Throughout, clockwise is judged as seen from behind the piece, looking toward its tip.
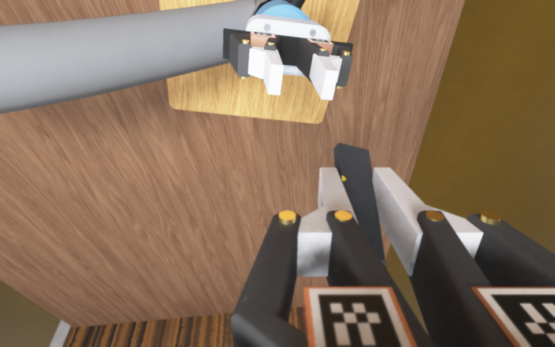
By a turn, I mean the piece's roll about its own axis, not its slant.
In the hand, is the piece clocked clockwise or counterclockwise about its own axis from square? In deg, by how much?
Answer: 19° clockwise
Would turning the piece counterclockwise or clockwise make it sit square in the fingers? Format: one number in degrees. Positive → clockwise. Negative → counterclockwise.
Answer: -19
